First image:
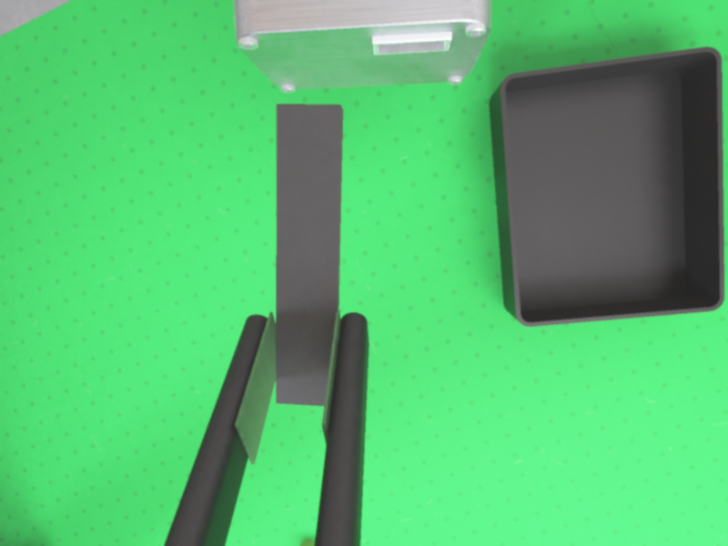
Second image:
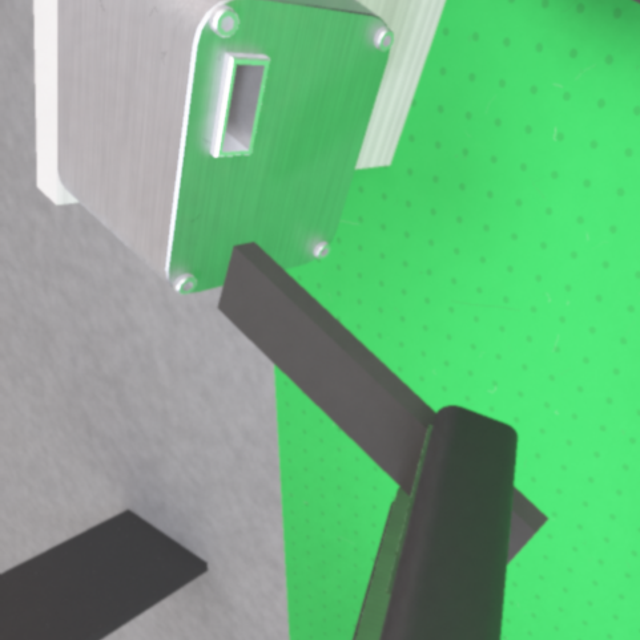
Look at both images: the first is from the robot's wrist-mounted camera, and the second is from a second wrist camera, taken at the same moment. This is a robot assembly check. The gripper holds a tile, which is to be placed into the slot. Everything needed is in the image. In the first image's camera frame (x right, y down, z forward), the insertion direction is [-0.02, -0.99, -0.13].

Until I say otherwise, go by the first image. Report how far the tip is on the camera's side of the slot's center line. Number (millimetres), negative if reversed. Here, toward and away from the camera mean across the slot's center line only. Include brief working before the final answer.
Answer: The first image: tip at (310, 106), slot at (411, 47)
The second image: tip at (234, 275), slot at (242, 109)
Let g be the gap along the axis, d the offset away from the first image's camera, and s the offset to the right in the first image
s ≈ -32.6 mm
In the first image it looks 14.4 mm out along the axis: 0.94 g + 0.33 d + 0.04 s = 14.4
In the second image it looks 32.9 mm across the axis (down is positive): -0.48 d - 0.88 s = 32.9
Solving: g = 19.8 mm, d = -8.8 mm
Answer: +8.8
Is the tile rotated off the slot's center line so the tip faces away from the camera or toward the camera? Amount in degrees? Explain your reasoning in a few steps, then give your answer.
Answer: If it were straight, the tile would be seen about 76° from end-on
It's seen about 77° from end-on
Its tail end leans 77 - 76 = 1° away from the camera, so its tip points toward the camera
Answer: Toward, 1°
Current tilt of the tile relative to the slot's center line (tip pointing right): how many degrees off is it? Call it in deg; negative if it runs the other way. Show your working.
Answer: Tip at (310, 106)
50 mm back along its center line: (308, 265)
If it were straight, that would be at (316, 265)
The difference has a component of 8.2 px left
At about 3.07 px/mm, that's 8.2 / 3.07 = 2.7 mm
Its tail end leans asin(2.7 / 50) = 3° that way, so its tip points right
Answer: +3
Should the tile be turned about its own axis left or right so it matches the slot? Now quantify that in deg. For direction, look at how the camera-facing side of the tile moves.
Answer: Left, 1°
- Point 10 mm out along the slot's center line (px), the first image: (411, 79)
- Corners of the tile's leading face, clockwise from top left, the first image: (276, 103), (341, 104), (343, 108), (281, 108)
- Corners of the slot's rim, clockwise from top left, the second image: (236, 63), (265, 65), (248, 150), (221, 152)
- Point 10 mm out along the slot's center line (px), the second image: (271, 132)
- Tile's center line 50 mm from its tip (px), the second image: (375, 410)
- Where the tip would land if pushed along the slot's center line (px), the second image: (182, 228)
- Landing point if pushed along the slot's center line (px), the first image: (307, 39)
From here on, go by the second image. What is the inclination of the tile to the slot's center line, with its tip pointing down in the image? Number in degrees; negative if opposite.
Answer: -2
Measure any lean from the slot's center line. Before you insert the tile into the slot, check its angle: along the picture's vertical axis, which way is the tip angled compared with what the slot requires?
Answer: Up
